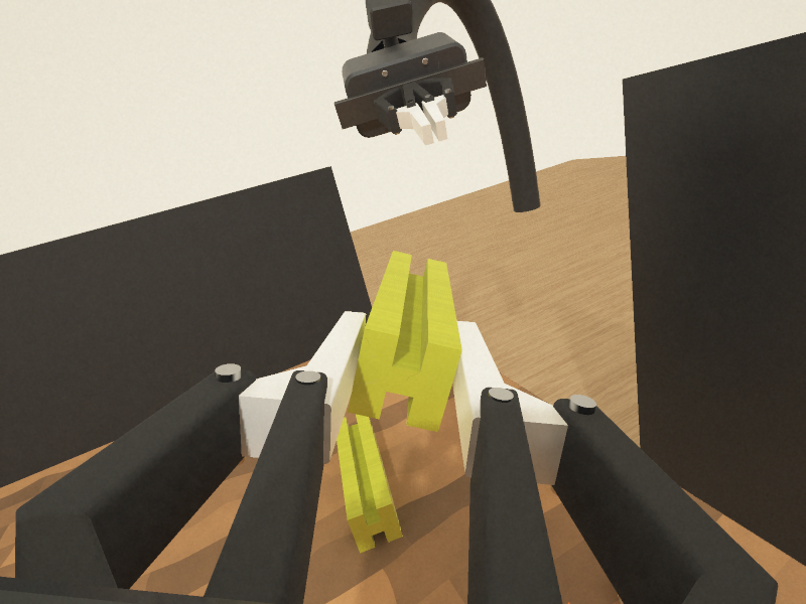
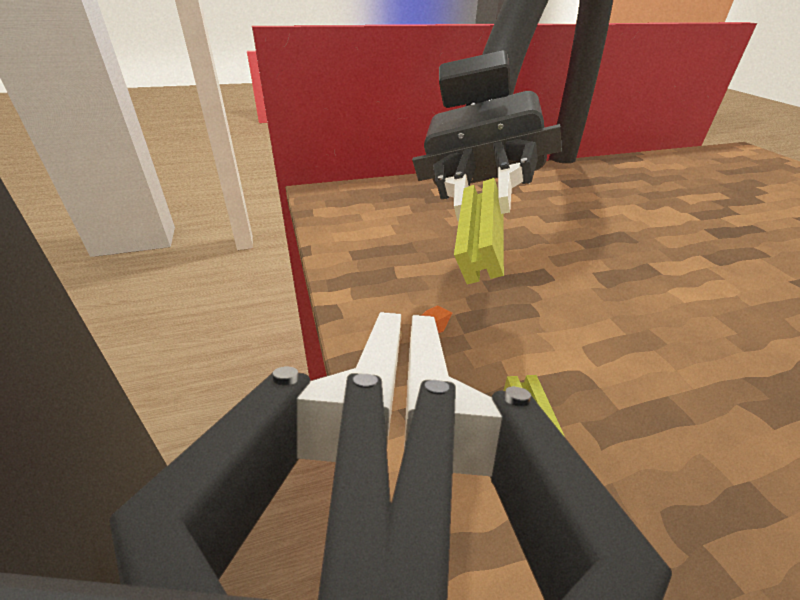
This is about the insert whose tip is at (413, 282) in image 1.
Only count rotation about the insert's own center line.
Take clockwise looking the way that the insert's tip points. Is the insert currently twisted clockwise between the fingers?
yes

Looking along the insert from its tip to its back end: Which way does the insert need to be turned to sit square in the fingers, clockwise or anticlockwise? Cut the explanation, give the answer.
clockwise

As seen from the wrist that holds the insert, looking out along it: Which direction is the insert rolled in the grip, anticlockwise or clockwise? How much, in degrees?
8 degrees clockwise

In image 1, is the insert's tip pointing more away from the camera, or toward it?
away

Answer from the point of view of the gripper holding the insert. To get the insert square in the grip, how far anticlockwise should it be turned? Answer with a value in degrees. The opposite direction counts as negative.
8
